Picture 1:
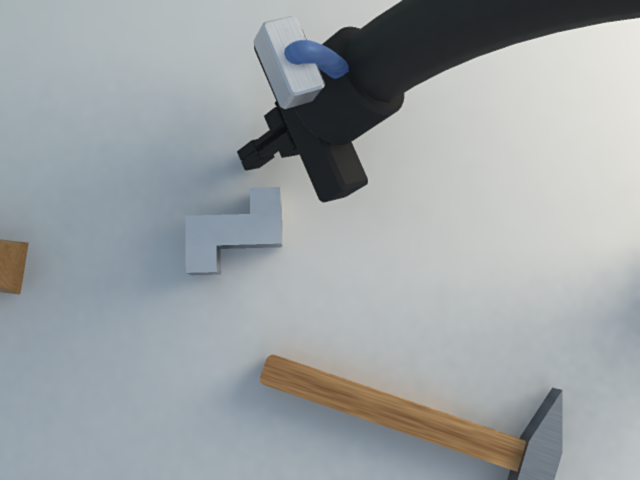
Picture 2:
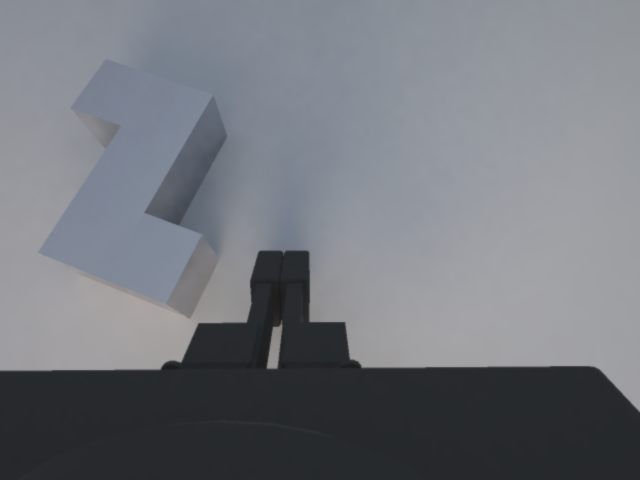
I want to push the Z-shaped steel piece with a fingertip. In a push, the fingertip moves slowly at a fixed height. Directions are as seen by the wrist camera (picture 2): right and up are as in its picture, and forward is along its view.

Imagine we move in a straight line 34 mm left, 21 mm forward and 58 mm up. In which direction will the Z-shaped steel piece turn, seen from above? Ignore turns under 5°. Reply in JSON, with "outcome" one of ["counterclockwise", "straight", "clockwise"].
{"outcome": "counterclockwise"}

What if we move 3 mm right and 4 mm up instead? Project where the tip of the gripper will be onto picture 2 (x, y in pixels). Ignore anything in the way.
[293, 262]
